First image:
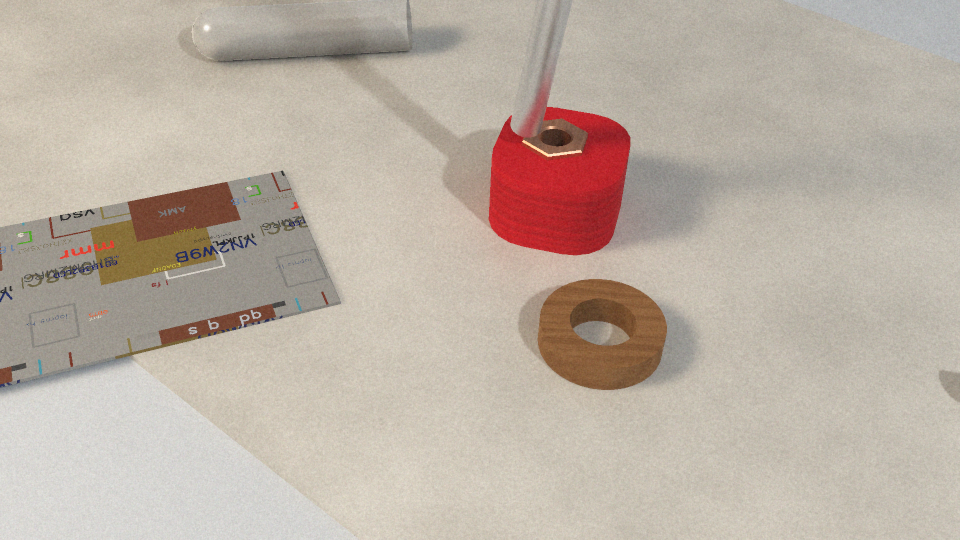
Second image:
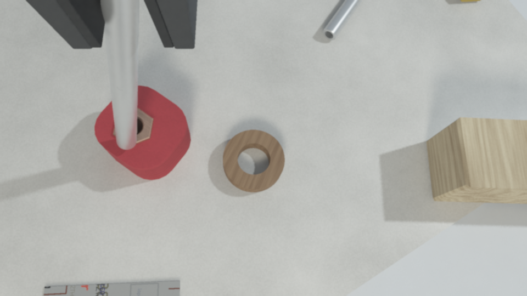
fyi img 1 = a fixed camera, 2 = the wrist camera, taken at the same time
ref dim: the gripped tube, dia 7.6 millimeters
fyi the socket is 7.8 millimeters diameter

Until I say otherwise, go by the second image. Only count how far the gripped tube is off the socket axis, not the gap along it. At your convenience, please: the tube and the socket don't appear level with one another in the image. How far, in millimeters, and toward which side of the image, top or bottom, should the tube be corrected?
Toward the top, 8 mm

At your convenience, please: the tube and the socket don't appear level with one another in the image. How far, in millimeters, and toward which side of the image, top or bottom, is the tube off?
Toward the bottom, 8 mm

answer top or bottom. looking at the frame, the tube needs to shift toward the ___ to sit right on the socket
top

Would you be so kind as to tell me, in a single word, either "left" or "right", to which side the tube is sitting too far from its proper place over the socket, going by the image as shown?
left

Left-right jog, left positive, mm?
-1 mm

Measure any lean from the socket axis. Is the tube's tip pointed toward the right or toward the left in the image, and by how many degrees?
Toward the left, 12°

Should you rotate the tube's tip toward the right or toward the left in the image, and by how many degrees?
Toward the right, 12°
